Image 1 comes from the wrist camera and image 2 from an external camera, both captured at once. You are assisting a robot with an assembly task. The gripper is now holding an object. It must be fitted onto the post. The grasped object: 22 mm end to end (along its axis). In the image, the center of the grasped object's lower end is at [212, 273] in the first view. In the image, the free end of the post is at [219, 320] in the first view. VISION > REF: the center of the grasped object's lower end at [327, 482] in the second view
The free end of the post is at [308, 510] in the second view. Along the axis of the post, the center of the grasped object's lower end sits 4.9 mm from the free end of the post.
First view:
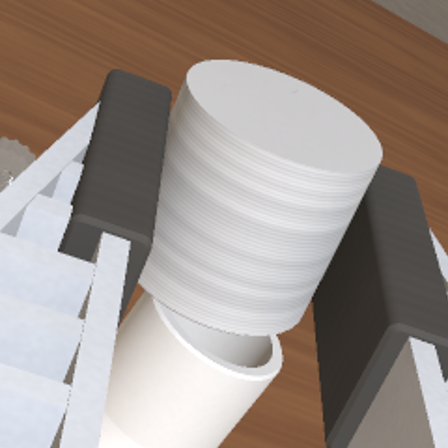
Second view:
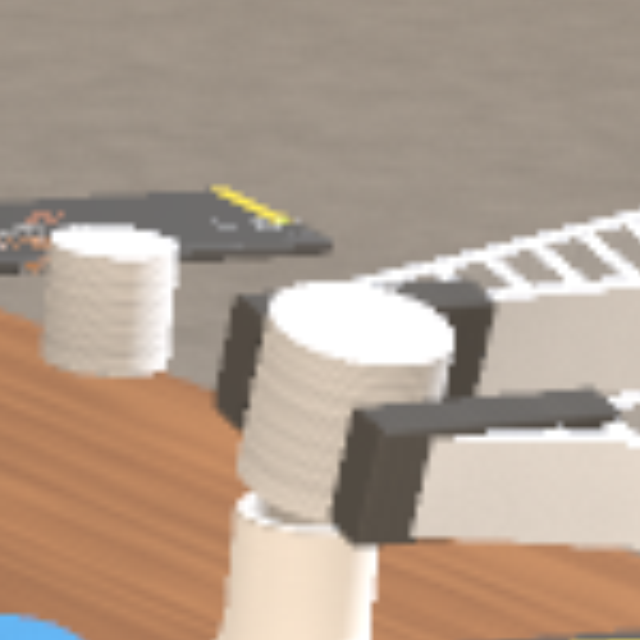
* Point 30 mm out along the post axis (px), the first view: [366, 129]
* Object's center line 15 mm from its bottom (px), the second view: [350, 375]
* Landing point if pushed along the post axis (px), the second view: [323, 520]
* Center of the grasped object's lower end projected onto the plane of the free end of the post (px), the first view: [190, 303]
